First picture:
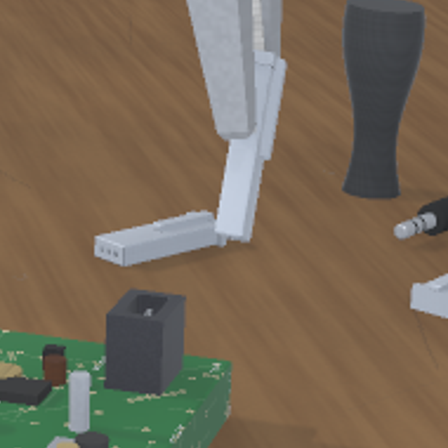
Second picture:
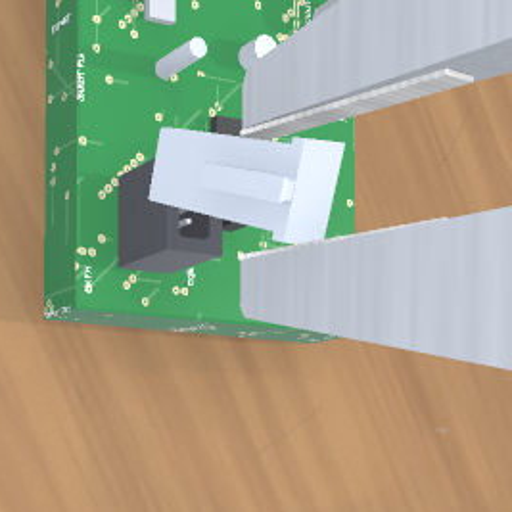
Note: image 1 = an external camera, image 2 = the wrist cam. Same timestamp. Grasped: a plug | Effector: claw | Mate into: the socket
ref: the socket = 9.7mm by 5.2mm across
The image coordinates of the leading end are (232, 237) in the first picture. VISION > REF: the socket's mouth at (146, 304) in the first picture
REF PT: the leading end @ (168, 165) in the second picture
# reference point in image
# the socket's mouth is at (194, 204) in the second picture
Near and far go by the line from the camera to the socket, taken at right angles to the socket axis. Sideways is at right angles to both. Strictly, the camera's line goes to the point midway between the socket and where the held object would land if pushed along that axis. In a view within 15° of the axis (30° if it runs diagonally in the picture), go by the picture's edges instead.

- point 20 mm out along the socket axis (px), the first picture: (150, 186)
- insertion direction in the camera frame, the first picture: [-0.11, 0.92, 0.38]
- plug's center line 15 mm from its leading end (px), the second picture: (235, 178)
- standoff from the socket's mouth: 13.3 mm
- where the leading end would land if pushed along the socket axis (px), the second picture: (112, 192)
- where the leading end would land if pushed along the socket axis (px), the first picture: (228, 315)
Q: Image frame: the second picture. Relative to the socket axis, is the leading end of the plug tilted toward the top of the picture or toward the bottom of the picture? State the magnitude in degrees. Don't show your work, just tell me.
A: 18° up
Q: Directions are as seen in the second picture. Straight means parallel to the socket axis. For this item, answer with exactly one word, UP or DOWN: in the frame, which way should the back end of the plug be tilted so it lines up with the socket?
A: UP
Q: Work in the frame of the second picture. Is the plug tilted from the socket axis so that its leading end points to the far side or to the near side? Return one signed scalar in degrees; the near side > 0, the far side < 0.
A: -12
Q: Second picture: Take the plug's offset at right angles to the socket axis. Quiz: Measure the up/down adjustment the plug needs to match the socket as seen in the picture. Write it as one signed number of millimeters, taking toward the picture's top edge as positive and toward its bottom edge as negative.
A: -6.1 mm
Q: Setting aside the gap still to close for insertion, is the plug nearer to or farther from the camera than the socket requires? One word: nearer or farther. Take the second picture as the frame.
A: nearer
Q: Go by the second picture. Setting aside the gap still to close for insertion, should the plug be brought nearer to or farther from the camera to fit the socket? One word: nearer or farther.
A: farther
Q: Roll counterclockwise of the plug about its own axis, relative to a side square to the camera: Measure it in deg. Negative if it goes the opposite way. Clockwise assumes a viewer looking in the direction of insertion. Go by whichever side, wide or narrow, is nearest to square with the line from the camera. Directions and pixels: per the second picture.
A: +4
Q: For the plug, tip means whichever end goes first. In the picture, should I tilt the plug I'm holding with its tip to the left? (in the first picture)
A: No
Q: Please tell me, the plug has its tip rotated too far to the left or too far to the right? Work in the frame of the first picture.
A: Too far to the left.
